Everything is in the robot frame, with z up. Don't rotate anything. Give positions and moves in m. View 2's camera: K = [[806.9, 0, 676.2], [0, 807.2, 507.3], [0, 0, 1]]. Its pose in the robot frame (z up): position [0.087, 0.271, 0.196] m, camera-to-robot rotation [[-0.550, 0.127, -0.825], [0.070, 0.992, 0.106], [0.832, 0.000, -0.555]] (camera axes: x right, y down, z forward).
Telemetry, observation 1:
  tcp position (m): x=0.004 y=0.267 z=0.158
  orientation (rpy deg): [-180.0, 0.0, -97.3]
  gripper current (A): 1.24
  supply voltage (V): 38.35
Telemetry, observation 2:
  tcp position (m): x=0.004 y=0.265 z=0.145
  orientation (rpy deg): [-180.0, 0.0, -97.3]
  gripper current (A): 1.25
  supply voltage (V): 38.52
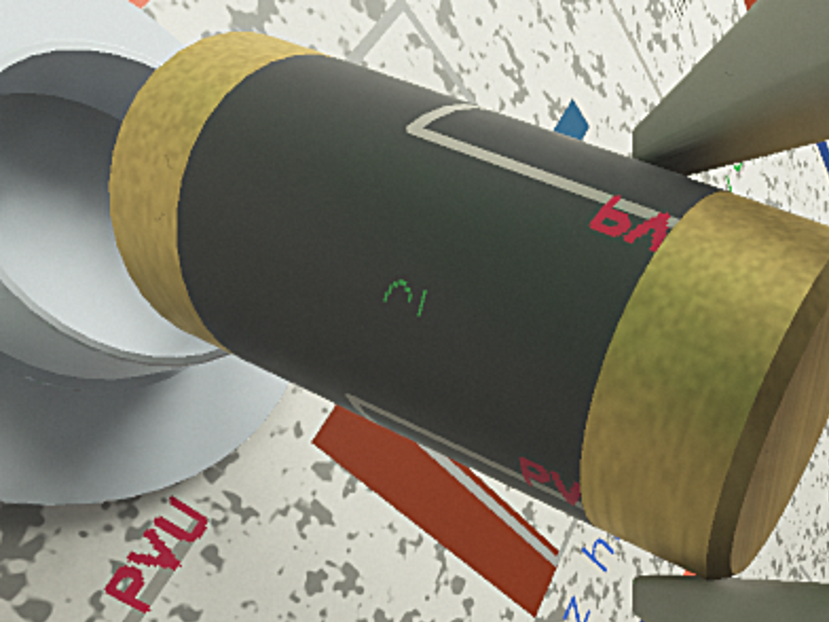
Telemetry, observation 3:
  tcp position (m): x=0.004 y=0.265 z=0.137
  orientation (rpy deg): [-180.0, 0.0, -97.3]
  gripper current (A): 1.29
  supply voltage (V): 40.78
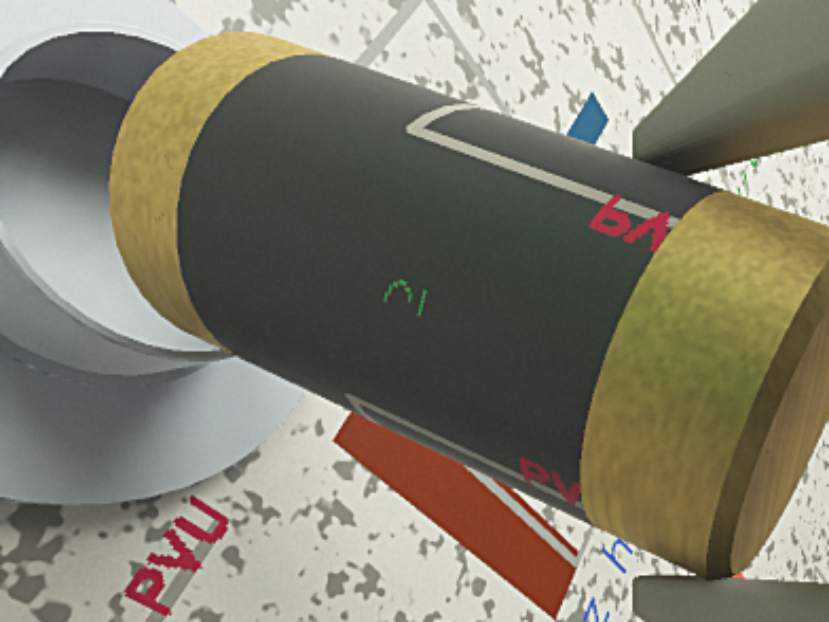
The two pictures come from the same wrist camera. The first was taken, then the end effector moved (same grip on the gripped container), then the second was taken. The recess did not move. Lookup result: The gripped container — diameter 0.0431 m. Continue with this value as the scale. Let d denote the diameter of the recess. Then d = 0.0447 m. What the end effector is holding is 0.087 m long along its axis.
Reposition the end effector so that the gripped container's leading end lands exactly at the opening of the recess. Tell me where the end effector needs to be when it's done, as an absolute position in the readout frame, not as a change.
x=0.008 y=0.264 z=0.125
